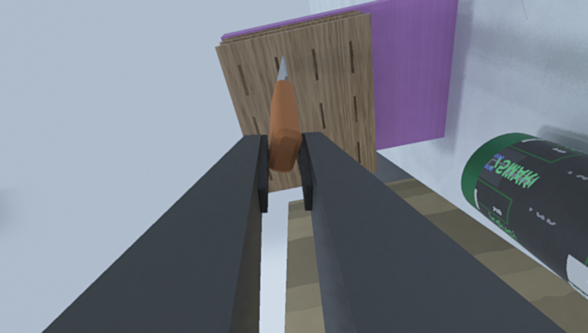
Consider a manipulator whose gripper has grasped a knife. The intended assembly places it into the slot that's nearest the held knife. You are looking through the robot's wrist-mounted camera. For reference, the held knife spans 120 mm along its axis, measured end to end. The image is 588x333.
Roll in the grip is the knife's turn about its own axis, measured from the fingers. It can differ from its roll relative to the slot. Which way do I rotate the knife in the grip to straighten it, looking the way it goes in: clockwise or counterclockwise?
counterclockwise
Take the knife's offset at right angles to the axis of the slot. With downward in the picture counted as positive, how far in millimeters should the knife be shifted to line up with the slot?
+3.9 mm
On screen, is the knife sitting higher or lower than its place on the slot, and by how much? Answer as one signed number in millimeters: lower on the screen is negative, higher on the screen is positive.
+3.9 mm
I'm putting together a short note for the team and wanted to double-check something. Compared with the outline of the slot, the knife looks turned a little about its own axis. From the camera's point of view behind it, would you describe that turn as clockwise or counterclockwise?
Clockwise
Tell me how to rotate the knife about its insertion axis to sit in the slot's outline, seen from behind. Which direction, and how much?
Counterclockwise, 25 degrees
